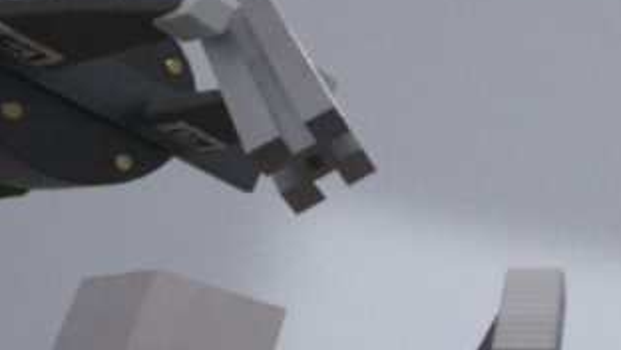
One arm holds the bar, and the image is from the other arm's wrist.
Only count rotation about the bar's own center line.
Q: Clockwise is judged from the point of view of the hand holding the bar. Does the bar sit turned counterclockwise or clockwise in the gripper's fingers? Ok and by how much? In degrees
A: counterclockwise, 21 deg
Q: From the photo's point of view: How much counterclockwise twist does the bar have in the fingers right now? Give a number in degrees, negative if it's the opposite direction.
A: -21
